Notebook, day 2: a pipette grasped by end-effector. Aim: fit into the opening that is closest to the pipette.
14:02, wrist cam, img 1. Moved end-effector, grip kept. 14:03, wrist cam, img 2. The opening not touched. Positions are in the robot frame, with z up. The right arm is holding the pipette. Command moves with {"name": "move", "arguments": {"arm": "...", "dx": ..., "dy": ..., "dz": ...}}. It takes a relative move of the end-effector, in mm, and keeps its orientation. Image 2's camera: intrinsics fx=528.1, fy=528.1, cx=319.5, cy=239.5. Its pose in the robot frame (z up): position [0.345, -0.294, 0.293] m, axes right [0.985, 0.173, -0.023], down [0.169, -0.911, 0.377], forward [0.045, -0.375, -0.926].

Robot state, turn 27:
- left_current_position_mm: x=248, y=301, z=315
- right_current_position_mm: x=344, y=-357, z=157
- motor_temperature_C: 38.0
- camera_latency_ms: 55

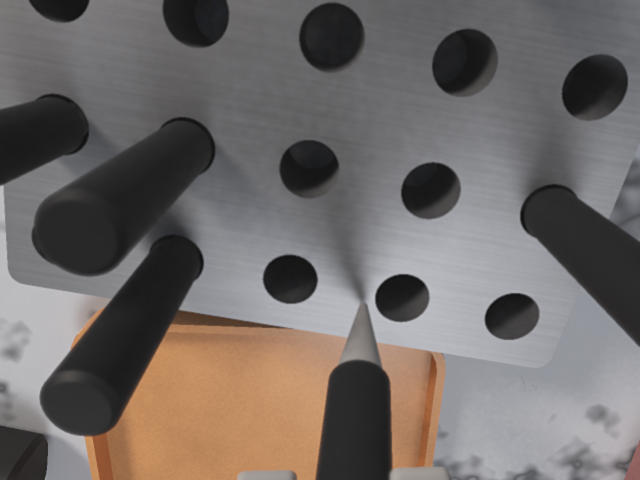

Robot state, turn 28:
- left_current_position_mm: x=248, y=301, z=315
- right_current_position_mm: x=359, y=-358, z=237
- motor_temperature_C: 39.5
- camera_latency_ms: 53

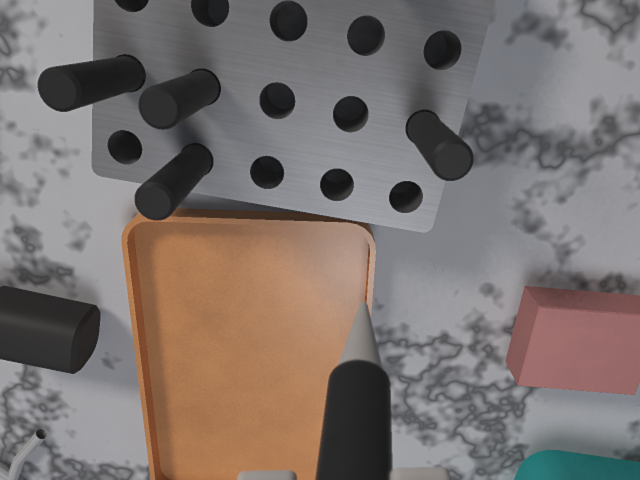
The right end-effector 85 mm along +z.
{"name": "move", "arguments": {"arm": "right", "dx": 0, "dy": 0, "dz": 85}}

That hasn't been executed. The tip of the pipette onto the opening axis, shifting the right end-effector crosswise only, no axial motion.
{"name": "move", "arguments": {"arm": "right", "dx": -6, "dy": 4, "dz": 0}}
